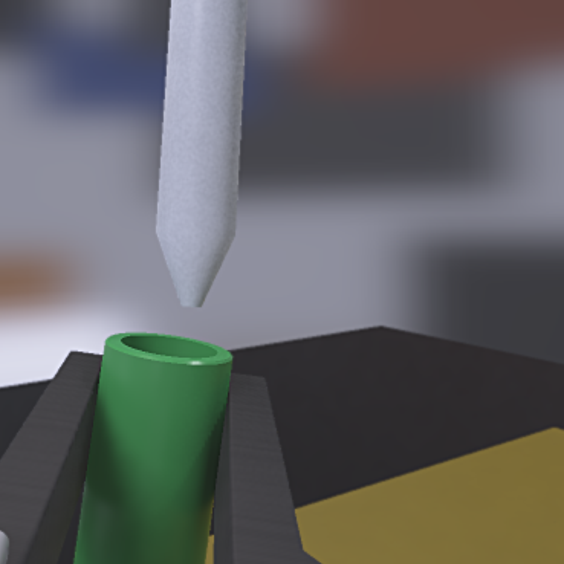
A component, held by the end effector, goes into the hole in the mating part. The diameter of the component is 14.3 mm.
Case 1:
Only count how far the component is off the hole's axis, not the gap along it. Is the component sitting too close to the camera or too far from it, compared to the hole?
Too far

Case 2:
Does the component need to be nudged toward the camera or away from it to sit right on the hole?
Toward it

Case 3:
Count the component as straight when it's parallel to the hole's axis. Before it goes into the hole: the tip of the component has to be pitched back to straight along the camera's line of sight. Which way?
Away from the lens

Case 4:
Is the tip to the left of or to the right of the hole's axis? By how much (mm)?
2.8 mm right

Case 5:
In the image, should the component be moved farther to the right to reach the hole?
No
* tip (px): [191, 306]
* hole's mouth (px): [169, 345]
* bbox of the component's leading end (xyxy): [181, 305, 201, 307]
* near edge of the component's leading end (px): [191, 306]
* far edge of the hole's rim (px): [171, 337]
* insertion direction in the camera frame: [-0.14, 0.99, -0.04]
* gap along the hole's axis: 6.7 mm
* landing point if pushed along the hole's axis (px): [186, 344]
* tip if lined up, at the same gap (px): [174, 306]
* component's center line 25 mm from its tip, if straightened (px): [210, 166]
